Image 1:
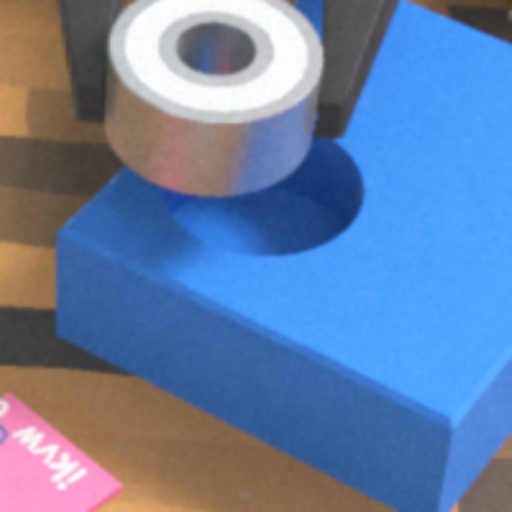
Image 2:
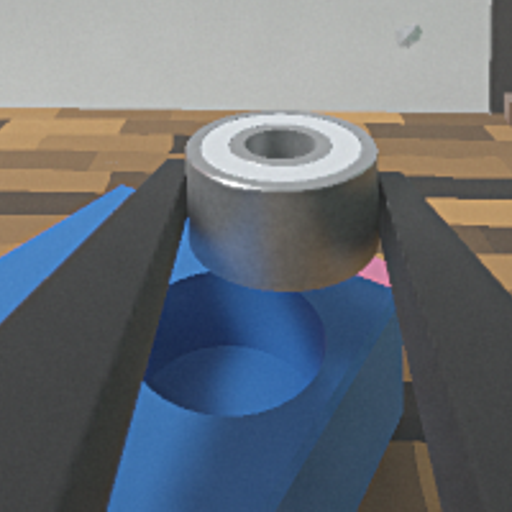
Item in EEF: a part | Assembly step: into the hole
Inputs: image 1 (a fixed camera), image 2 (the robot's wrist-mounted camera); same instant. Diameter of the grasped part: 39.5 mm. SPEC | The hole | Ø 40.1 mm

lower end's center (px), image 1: (208, 123)
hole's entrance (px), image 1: (262, 185)
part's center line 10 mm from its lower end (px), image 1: (212, 83)
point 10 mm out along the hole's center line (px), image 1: (265, 146)
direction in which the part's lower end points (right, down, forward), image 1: [-0.03, 0.68, 0.73]
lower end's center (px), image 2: (282, 231)
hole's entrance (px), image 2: (227, 332)
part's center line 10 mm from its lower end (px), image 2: (281, 184)
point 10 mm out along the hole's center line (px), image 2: (227, 285)
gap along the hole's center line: 19.1 mm
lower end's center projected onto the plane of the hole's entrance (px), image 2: (282, 318)
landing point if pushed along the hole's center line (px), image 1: (203, 197)

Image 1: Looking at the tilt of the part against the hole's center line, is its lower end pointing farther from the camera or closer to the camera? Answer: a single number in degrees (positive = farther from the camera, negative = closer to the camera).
1

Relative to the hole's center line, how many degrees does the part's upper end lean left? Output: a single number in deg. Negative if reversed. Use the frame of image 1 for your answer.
-2

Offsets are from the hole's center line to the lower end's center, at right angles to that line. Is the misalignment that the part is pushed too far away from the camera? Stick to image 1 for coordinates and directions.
No

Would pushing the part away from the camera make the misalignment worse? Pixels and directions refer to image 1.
No

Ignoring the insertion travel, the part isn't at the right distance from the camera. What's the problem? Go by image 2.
It's too far from the camera.

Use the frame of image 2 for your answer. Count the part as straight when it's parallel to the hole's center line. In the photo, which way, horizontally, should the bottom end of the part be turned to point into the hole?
Left

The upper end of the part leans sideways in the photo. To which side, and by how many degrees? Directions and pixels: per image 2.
Left, 2°

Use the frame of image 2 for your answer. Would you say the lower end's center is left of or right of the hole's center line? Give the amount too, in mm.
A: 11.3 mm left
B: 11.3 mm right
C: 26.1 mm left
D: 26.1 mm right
B

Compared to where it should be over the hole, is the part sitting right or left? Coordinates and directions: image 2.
right

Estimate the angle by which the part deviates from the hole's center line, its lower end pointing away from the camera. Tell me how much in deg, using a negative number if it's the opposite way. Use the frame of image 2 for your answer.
-1

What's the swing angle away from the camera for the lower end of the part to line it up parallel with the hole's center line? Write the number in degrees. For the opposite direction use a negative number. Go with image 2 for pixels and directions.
1
